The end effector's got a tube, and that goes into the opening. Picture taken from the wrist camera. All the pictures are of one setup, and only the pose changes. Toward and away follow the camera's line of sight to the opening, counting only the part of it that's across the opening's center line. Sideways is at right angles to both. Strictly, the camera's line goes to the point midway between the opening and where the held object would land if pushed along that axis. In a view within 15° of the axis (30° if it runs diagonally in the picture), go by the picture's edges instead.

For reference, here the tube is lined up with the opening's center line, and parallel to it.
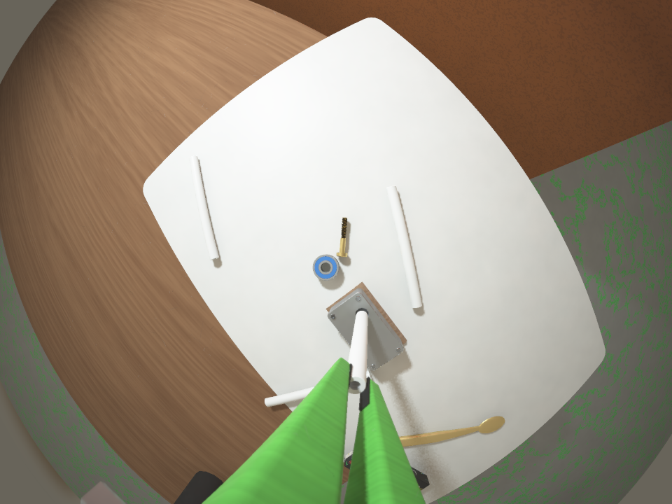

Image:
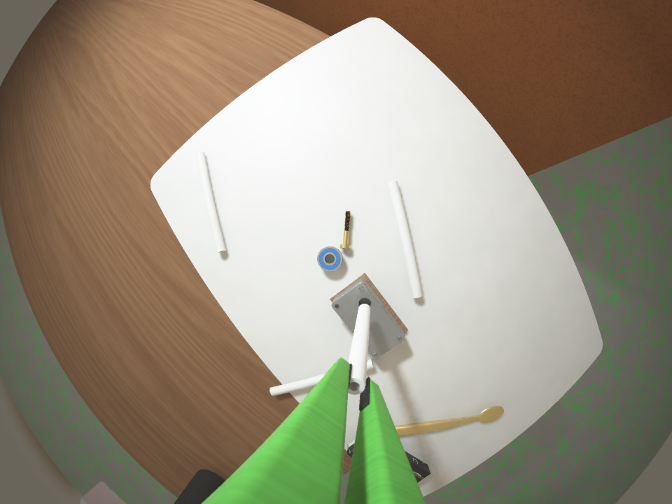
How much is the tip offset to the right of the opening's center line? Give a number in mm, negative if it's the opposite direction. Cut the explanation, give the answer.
0.0
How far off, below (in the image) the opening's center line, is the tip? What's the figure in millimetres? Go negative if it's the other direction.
0.4
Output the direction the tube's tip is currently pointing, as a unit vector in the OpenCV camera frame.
[0.14, -0.11, 0.98]
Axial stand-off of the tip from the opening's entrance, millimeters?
Unclear when looking along the axis: roughly 9 to 38 mm. A side view would settle it.

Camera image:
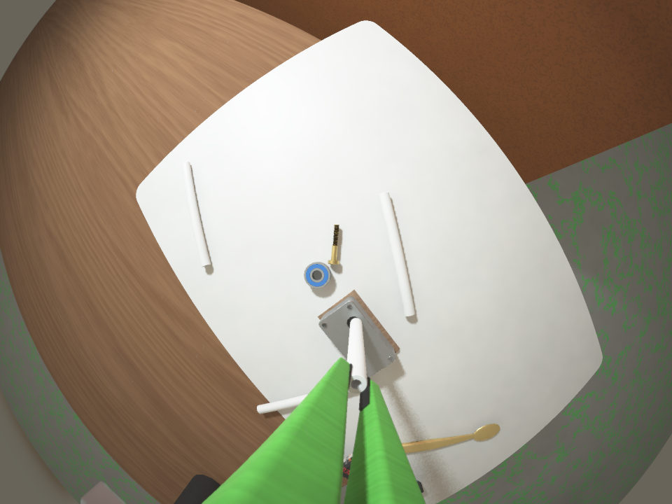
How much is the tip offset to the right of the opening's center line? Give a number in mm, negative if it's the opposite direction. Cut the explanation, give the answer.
2.4
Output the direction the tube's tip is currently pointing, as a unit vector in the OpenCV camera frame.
[0.07, 0.01, 1.00]
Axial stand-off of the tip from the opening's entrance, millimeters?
Unclear from this far: roughly 0 to 19 mm. A closer look would help.

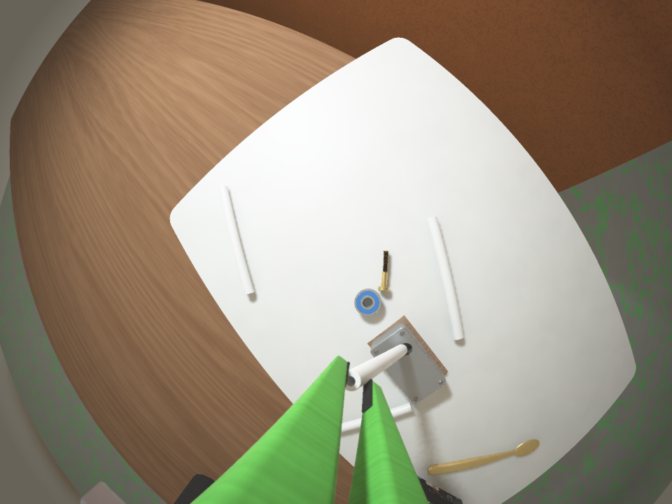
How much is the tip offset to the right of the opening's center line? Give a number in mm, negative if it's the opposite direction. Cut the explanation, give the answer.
-4.2
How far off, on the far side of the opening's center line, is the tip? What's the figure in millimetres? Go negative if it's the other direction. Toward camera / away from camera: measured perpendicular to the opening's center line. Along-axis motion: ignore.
-1.7
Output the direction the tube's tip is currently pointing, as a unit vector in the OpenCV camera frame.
[0.42, 0.21, 0.88]
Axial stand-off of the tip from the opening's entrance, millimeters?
Unclear from this far: roughly 0 to 22 mm. A closer look would help.

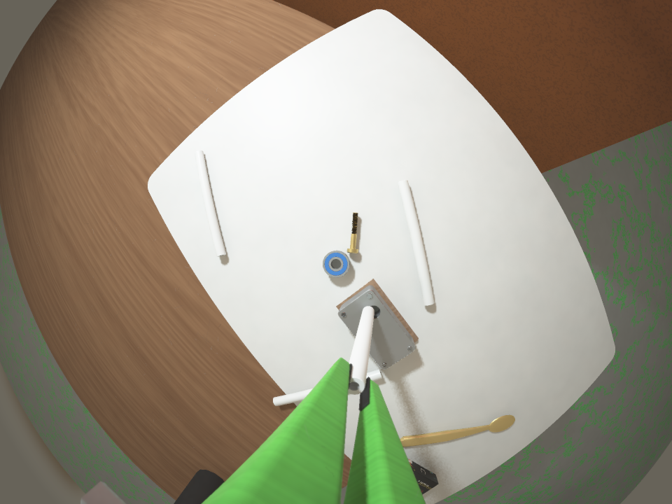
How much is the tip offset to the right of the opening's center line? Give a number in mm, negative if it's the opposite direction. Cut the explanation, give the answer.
-4.9
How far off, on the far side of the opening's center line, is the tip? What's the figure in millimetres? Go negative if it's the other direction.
-0.7
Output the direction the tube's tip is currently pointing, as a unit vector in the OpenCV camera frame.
[0.17, -0.09, 0.98]
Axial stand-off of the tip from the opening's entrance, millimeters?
Unclear from this far: roughly 0 to 18 mm. A closer look would help.

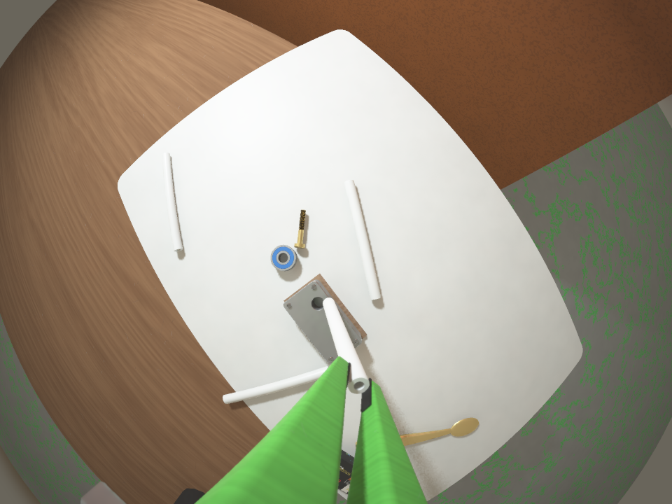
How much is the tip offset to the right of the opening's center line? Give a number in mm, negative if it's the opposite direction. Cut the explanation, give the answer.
10.9
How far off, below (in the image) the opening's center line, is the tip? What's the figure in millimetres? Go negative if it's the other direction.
-1.4
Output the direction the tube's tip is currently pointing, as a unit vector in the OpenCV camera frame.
[-0.14, -0.15, 0.98]
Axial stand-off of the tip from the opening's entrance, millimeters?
Unclear when looking along the axis: roughly 0 to 24 mm. A side view would settle it.

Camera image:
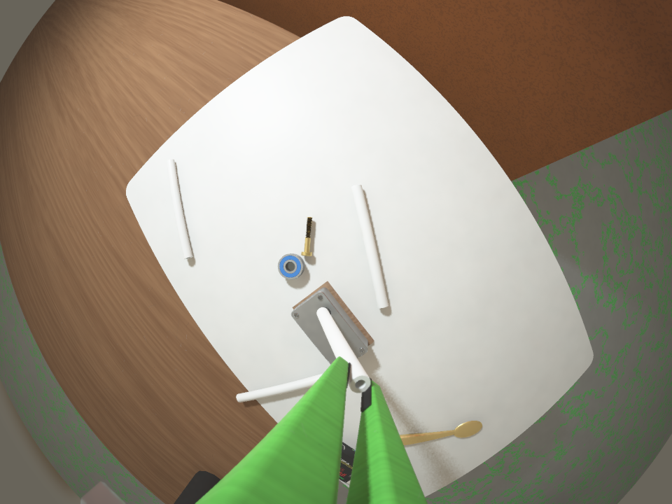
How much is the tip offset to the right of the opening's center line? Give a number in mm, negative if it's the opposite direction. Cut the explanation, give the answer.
-1.8
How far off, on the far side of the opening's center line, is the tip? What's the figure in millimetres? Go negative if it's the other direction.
-2.7
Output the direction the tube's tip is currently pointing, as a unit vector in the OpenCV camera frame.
[-0.19, -0.07, 0.98]
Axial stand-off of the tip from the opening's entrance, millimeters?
Unclear from this far: roughly 0 to 27 mm. A closer look would help.

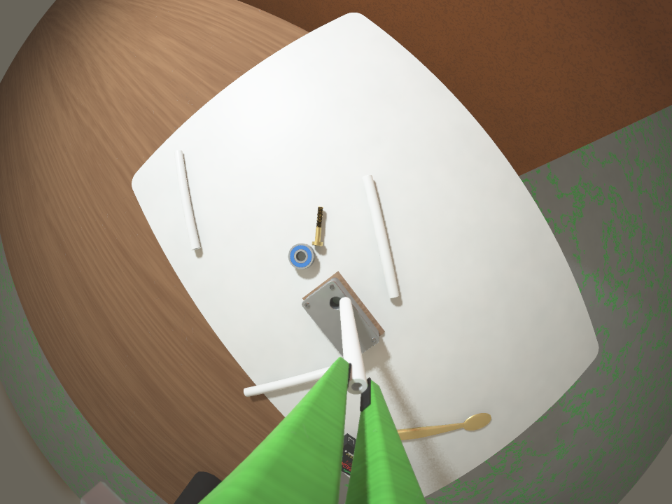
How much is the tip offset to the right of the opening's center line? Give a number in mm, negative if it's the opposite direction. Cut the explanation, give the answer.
9.6
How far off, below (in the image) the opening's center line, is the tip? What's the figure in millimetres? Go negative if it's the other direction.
-2.2
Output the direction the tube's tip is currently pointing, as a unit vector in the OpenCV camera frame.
[-0.01, -0.16, 0.99]
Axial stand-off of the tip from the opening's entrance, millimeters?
Unclear from this far: roughly 0 to 24 mm. A closer look would help.
